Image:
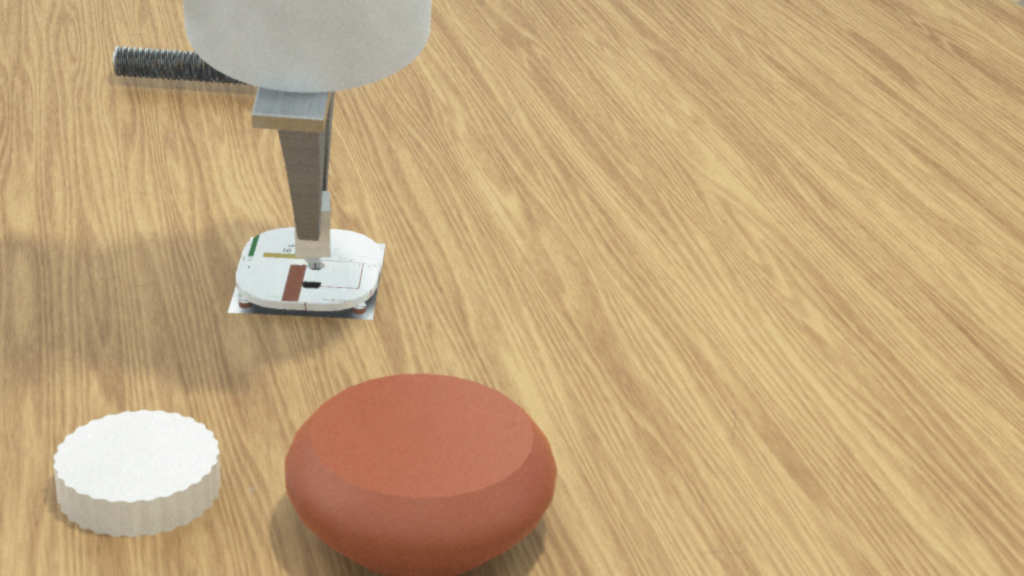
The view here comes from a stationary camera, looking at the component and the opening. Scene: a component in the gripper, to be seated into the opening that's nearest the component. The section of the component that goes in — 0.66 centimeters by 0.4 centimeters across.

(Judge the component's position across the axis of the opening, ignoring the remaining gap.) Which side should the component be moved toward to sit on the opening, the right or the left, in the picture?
left

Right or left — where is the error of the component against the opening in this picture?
Right

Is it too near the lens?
Yes

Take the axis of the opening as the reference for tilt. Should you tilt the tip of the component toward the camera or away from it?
toward

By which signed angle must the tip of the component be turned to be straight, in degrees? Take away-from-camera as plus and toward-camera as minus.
-9°

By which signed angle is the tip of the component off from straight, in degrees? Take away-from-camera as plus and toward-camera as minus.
+9°
